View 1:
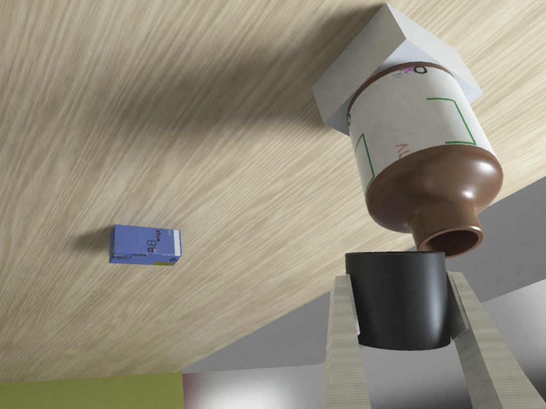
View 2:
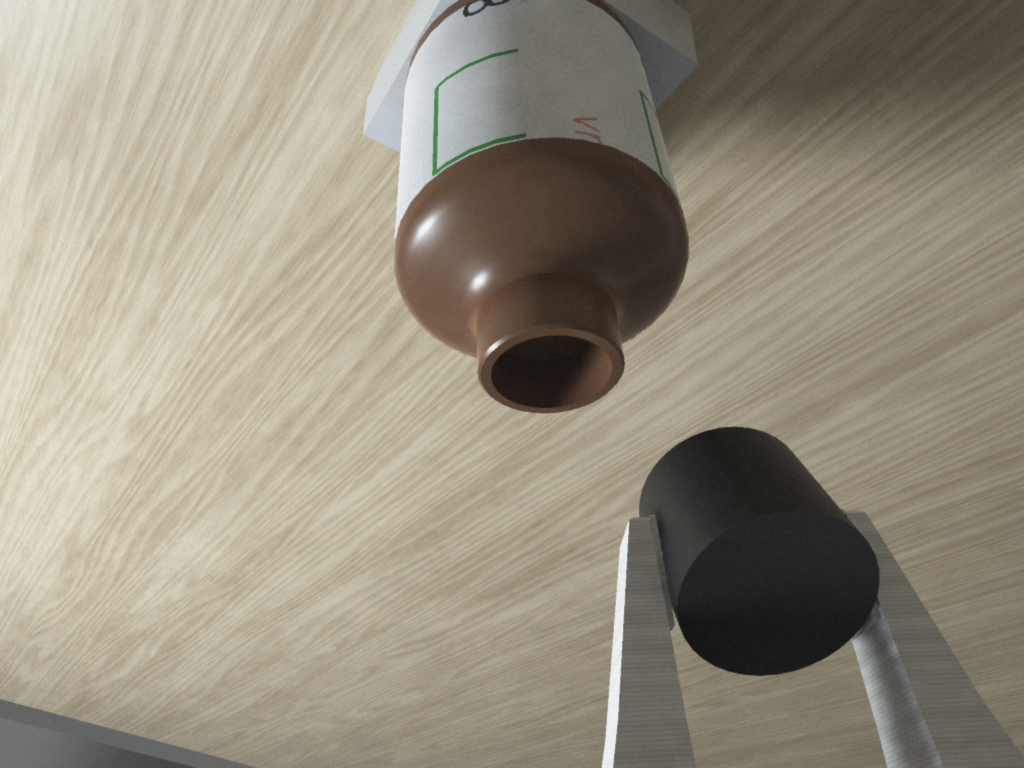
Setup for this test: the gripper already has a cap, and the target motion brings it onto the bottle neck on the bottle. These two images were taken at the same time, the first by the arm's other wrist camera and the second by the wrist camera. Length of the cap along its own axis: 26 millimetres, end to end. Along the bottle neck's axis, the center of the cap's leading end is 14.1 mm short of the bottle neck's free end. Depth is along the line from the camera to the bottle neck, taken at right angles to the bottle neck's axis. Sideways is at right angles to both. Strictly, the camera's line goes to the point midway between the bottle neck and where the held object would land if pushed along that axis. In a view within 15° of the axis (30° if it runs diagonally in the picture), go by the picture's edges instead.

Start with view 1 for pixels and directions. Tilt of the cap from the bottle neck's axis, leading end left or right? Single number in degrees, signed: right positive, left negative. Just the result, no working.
+13
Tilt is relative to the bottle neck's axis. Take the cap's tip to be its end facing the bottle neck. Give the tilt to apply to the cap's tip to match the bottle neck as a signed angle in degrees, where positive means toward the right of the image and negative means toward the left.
-13°
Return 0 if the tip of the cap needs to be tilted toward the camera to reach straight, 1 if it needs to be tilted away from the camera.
1
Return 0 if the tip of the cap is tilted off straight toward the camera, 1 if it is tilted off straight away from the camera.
0
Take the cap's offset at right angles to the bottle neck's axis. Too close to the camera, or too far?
Too close.
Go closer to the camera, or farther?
Farther.
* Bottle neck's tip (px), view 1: (450, 244)
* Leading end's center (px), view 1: (393, 252)
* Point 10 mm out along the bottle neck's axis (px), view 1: (458, 267)
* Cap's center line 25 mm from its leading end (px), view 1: (397, 333)
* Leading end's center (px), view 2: (721, 500)
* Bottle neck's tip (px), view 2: (551, 374)
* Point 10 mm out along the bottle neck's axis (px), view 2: (556, 424)
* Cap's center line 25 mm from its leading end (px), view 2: (774, 591)
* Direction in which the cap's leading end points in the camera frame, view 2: [-0.05, -0.39, 0.92]
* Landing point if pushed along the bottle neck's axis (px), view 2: (705, 434)
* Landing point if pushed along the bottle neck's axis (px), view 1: (383, 215)
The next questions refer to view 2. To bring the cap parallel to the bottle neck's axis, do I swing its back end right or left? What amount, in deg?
Left, 7°
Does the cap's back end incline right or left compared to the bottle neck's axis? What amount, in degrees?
Right, 7°
